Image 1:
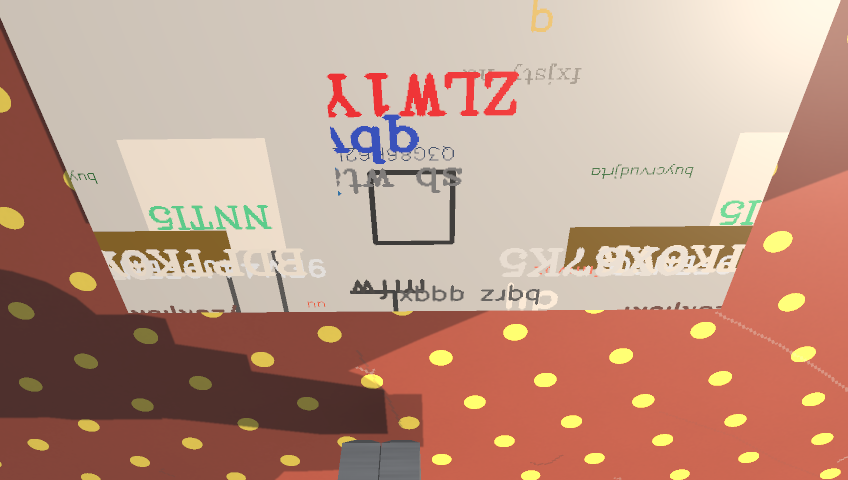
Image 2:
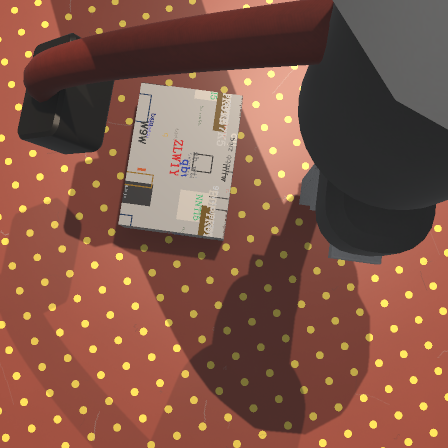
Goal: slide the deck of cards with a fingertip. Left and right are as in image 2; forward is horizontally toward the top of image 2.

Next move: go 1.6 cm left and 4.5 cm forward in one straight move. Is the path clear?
Yes
